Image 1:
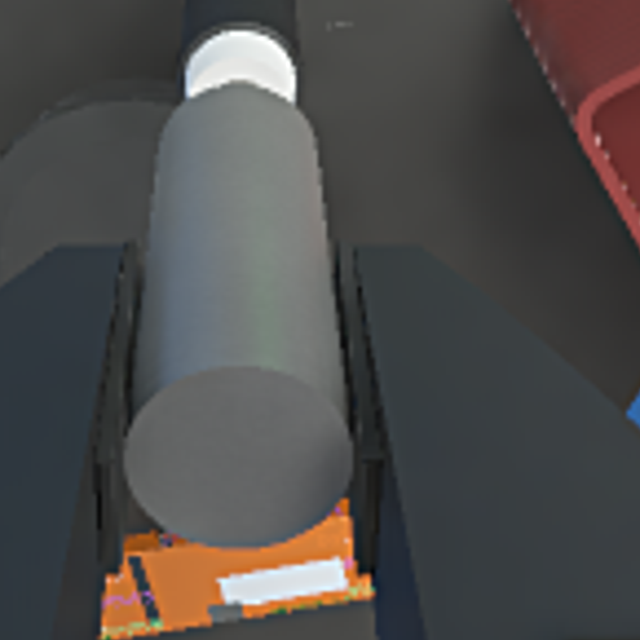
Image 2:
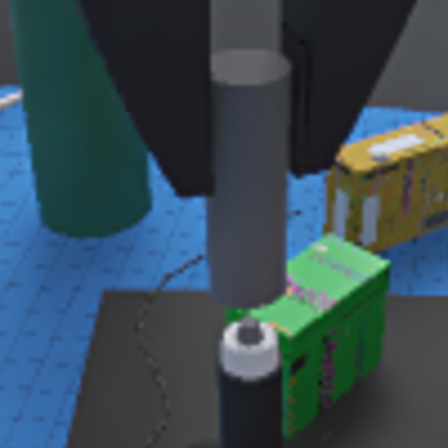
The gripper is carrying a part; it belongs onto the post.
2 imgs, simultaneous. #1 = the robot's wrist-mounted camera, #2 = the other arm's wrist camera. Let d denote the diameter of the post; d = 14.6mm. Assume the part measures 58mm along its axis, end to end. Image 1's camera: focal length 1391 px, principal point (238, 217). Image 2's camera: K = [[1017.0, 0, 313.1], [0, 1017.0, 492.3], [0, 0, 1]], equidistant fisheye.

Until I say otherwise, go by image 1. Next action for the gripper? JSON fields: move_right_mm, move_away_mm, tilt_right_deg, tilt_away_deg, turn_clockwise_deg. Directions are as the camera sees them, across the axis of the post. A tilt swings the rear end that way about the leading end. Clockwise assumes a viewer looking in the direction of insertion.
{"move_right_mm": 0.3, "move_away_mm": 0.3, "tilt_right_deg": 0, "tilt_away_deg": 0, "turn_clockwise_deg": 0}
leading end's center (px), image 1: (237, 155)
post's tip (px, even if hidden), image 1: (240, 121)
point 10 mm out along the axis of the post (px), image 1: (240, 156)
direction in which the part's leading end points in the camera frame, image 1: [0.00, -0.47, 0.88]
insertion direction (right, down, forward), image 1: [0.00, -0.47, 0.88]
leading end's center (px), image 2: (247, 286)
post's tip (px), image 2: (249, 321)
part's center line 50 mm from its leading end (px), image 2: (245, 98)
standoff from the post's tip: 10.5 mm
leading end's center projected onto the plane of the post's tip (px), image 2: (247, 321)
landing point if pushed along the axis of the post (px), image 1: (237, 119)
